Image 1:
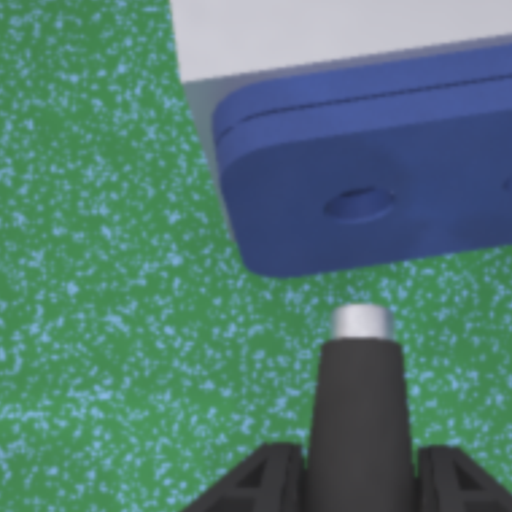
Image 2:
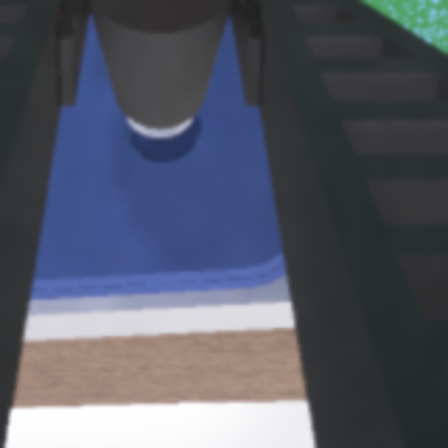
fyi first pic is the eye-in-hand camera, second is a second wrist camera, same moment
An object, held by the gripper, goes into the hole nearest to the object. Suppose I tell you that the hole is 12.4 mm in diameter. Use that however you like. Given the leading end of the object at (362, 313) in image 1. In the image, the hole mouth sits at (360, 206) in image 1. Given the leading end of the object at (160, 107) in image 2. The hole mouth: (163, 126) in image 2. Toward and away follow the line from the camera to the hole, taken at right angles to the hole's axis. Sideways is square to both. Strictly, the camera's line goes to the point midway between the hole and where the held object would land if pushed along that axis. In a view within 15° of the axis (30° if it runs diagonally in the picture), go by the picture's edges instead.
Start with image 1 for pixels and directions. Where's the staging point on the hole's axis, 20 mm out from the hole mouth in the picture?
(378, 309)
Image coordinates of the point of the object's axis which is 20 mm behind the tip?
(360, 429)
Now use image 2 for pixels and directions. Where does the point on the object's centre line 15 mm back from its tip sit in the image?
(160, 55)
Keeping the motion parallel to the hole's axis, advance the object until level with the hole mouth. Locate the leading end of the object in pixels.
(182, 163)
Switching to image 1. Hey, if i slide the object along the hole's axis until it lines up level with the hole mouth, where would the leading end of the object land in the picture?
(341, 190)
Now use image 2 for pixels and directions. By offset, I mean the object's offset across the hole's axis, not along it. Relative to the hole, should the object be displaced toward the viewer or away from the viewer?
Away from the viewer
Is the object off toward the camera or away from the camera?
toward the camera
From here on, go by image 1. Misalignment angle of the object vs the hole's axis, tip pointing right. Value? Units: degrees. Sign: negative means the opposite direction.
10.1
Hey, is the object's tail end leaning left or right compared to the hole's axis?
Left
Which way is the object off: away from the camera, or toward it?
toward
